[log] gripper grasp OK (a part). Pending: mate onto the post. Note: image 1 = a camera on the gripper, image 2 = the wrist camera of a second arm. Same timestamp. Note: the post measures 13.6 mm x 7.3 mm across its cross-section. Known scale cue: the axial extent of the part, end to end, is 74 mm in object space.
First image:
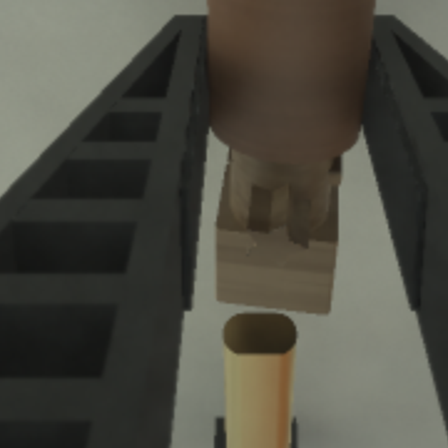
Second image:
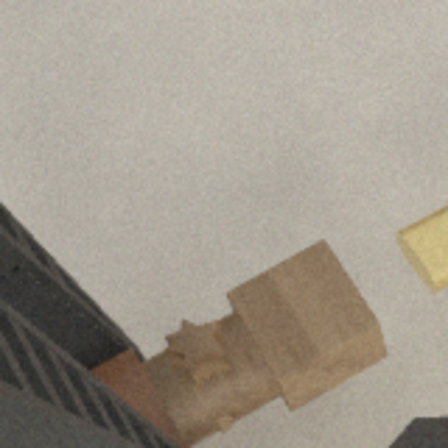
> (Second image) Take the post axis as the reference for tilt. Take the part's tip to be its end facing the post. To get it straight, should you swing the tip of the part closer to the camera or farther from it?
farther
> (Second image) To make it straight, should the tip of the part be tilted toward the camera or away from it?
The tip should be tilted 3.4° away from the camera.
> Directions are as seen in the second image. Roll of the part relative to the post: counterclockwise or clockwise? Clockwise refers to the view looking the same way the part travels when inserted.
Clockwise
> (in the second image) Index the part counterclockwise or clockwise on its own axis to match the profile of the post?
Counterclockwise
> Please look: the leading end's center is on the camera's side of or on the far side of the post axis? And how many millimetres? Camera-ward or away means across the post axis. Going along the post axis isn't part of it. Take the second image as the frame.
5.6 mm to the far side
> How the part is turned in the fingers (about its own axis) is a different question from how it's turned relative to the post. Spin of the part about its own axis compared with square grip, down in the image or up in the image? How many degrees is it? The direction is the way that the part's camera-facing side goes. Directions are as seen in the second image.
6.4° down
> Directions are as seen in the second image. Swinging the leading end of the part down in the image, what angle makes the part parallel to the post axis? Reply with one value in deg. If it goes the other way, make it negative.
0.9
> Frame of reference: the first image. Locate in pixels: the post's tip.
[259, 333]
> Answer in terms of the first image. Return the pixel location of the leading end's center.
[275, 272]
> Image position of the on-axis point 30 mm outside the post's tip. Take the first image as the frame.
[261, 232]
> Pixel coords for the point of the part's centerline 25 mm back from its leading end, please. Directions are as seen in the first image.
[280, 175]
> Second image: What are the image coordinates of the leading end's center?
[356, 297]
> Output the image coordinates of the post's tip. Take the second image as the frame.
[415, 262]
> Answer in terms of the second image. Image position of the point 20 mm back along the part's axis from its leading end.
[253, 355]
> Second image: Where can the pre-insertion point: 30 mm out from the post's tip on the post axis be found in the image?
[260, 347]
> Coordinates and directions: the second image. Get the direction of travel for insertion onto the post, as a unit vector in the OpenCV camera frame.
[0.84, -0.44, 0.32]
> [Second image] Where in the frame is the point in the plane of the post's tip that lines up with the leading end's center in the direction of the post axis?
[410, 267]
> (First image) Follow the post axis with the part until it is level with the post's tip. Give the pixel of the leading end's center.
[274, 306]
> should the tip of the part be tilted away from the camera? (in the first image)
yes
